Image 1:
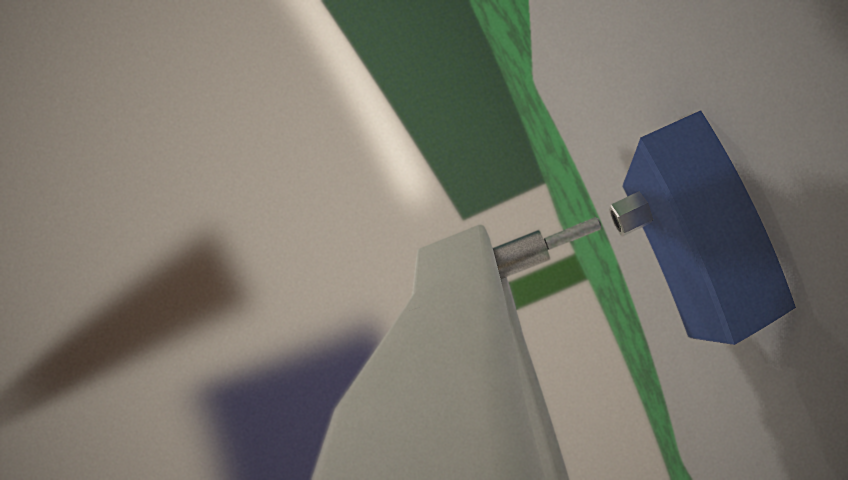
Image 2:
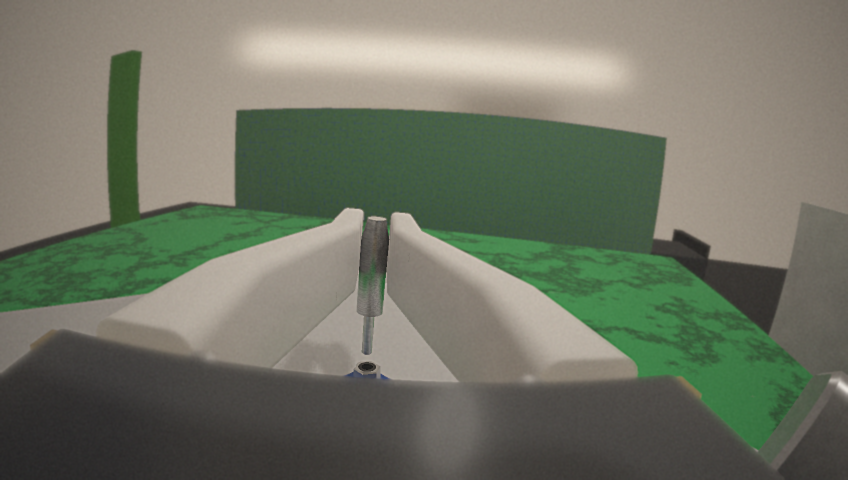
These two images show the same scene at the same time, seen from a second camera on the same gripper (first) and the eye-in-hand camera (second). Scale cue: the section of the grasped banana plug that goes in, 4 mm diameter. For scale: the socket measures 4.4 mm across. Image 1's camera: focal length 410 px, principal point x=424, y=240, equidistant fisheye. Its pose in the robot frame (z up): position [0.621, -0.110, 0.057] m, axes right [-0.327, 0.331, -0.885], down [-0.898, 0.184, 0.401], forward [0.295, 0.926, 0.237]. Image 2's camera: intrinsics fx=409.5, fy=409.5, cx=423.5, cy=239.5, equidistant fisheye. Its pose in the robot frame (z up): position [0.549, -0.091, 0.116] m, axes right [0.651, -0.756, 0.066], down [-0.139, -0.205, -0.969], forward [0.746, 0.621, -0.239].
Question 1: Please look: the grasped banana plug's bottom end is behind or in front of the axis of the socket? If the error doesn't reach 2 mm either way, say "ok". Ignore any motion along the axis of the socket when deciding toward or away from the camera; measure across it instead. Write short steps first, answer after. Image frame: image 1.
Image 1: tip at x=599, y=222, socket at x=615, y=221
Image 2: tip at x=366, y=353, socket at x=367, y=366
Let g be the gap along the axis, d the offset away from image 1's camera, and s the offset downward in image 1
s ≈ -1.6 mm
In image 1 it looks 4.7 mm out along the axis: 0.98 g + 0.21 d = 4.7
In image 2 it looks -0.2 mm across the axis (right is positive): -0.54 d - 0.84 s = -0.2
Solving: g = 4.2 mm, d = 2.9 mm
So: Behind
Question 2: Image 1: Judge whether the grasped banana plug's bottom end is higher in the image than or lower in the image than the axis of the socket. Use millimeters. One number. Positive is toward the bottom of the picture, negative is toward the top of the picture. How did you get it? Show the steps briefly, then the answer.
Tip at x=599, y=222, socket at x=615, y=221
Gap along the axis ≈ 4.2 mm
Pushed straight in, it lands at x=611, y=216
Its miss has a component of 5.5 px toward the top of the picture
Scale that way ≈ 3.39 px/mm
Offset = 5.5 / 3.39 = 1.6 mm
So: -1.6
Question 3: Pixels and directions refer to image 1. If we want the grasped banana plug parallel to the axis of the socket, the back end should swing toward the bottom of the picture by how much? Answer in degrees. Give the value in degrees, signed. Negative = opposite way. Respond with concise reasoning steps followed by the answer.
Tip at x=599, y=222
30 mm back along its center line: x=507, y=259
If it were straight, that would be at x=509, y=262
The difference has a component of 3.7 px toward the top of the picture
At about 3.33 px/mm, that's 3.7 / 3.33 = 1.1 mm
Its back end leans asin(1.1 / 30) = 2° that way, so its tip points toward the bottom of the picture
So: 2
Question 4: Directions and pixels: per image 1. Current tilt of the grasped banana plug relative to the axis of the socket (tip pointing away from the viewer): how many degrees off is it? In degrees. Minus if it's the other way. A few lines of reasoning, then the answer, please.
If it were straight, the grasped banana plug would be seen about 80° from end-on
It's seen about 79° from end-on
Its back end leans 80 - 79 = 1° toward the viewer, so its tip points away from the viewer
So: 1
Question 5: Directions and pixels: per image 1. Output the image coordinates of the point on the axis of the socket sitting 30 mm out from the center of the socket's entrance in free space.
x=523, y=262
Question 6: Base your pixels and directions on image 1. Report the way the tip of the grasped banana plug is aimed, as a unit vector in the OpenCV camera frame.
[0.91, -0.37, -0.22]
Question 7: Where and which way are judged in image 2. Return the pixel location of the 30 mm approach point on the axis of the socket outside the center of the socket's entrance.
x=368, y=294
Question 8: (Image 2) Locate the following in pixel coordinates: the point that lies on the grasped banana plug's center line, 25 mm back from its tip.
x=370, y=293
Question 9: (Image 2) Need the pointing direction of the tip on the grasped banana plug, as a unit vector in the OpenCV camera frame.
[-0.11, 0.97, 0.24]
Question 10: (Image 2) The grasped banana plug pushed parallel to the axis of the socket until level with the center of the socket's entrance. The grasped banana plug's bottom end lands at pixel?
x=366, y=362
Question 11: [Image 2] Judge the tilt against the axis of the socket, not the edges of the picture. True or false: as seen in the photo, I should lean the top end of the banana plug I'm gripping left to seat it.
True
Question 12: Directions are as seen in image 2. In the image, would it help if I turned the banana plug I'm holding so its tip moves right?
Yes
